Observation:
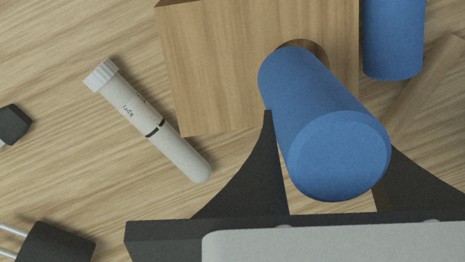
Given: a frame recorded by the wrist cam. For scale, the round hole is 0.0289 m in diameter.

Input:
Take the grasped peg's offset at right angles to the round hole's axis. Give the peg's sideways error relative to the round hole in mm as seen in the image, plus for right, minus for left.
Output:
-5.7 mm
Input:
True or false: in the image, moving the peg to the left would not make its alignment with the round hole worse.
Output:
False
